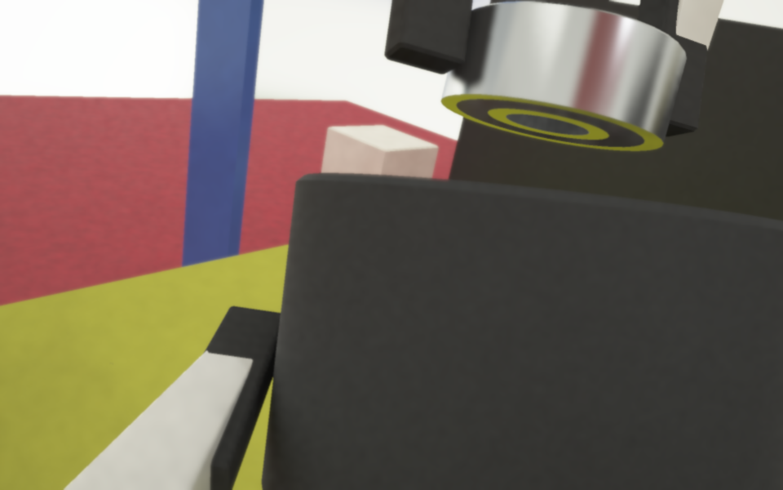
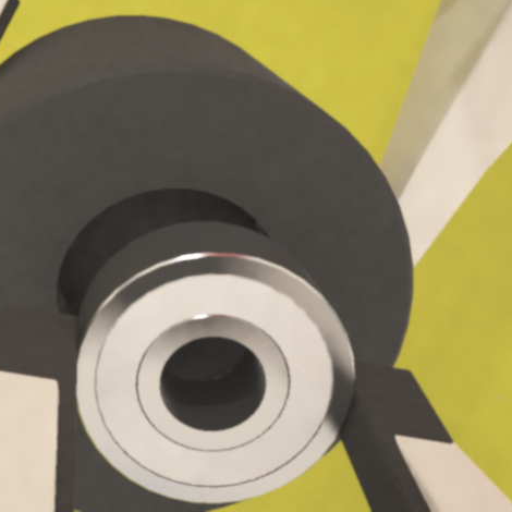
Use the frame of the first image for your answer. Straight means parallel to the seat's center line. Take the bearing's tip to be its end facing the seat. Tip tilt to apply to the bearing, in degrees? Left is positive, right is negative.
-7°
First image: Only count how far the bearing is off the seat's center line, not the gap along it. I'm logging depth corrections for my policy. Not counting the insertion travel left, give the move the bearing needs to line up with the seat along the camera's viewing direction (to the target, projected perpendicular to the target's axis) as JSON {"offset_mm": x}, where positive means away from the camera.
{"offset_mm": 1.4}
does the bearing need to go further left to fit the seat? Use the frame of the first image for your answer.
no
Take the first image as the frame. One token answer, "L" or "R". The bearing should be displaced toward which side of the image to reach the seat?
R
